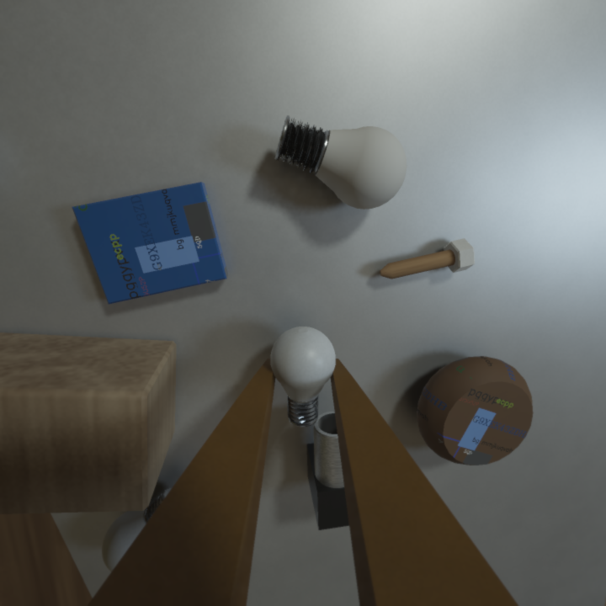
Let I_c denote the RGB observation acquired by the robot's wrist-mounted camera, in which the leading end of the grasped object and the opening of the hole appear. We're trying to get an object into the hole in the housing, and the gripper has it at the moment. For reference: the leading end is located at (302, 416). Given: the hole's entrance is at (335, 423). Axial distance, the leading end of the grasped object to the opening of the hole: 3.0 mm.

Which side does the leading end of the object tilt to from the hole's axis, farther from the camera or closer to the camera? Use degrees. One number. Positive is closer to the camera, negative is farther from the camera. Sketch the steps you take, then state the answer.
If it were straight, the object would be seen about 56° from end-on
It's seen about 48° from end-on
Its back end leans 56 - 48 = 8° closer to the camera, so its leading end points farther from the camera
So: -8

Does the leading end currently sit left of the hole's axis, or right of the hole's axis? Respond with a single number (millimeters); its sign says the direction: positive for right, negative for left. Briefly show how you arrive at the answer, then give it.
Leading end at (302, 416), hole at (335, 423)
Gap along the axis ≈ 3.0 mm
Pushed straight in, it lands at (303, 423)
Its miss has a component of 31.8 px left
Scale that way ≈ 2.6 px/mm
Offset = 31.8 / 2.6 = 12.2 mm
So: -12.2

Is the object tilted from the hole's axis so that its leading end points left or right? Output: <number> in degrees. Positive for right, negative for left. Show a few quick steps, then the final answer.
Leading end at (302, 416)
30 mm back along its center line: (303, 349)
If it were straight, that would be at (299, 344)
The difference has a component of 3.4 px right
At about 2.82 px/mm, that's 3.4 / 2.82 = 1.2 mm
Its back end leans asin(1.2 / 30) = 2° that way, so its leading end points left
So: -2
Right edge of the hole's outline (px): (352, 423)
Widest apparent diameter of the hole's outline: 35 px
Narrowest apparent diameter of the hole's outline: 21 px
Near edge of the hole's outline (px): (336, 434)
